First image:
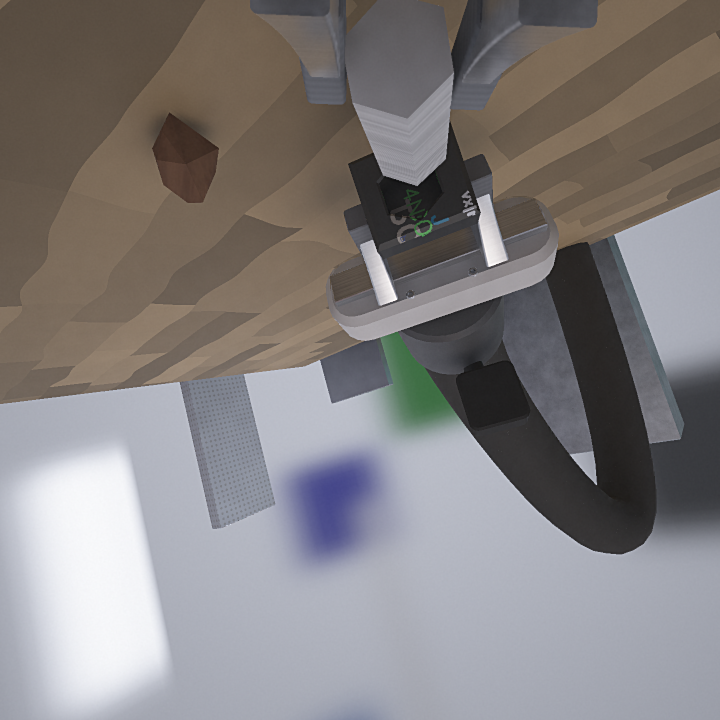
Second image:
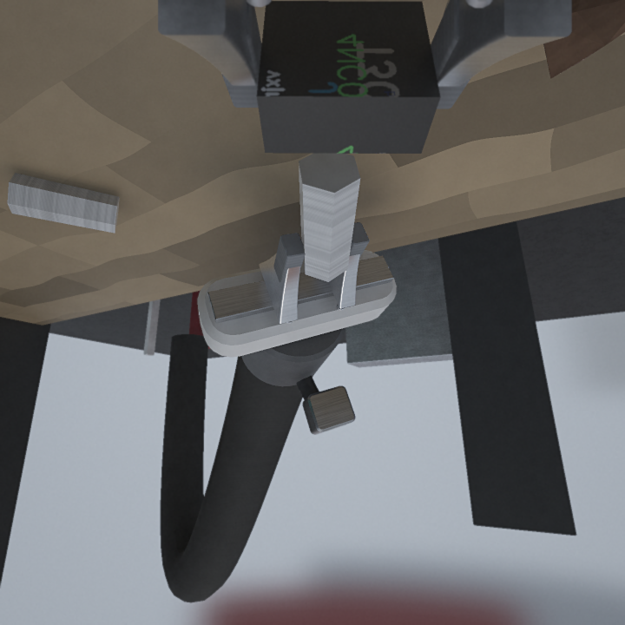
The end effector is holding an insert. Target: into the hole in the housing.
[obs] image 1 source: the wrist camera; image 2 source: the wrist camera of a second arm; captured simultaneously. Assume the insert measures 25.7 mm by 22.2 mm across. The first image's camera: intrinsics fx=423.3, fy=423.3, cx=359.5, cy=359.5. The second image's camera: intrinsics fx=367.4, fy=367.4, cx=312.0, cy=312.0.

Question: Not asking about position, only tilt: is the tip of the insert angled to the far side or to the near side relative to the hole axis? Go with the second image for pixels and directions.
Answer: far side
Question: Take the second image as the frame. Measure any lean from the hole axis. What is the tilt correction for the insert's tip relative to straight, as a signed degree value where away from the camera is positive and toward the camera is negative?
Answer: -6°
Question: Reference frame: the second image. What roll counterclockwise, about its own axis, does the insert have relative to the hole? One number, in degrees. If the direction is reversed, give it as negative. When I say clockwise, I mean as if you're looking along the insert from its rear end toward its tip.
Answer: -8
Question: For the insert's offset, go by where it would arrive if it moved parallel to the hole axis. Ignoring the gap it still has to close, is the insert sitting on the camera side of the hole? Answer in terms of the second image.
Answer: No
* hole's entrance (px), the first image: (410, 186)
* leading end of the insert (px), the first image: (410, 148)
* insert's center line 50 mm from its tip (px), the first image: (399, 77)
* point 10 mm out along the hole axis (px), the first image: (407, 178)
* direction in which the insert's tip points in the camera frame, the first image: [0.17, -0.15, 0.97]
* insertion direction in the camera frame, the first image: [0.20, -0.06, 0.98]
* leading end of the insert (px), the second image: (328, 169)
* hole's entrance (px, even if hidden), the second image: (344, 111)
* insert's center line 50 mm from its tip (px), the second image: (325, 251)
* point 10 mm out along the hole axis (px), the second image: (341, 138)
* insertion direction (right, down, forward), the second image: [0.00, -0.40, -0.92]
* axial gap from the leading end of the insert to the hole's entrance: 27 mm
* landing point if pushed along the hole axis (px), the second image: (332, 105)
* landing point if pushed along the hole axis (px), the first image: (416, 176)
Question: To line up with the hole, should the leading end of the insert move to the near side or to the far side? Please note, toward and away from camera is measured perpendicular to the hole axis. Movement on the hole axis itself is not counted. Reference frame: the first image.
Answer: near side
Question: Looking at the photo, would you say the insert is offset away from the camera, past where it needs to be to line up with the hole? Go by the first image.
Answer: Yes
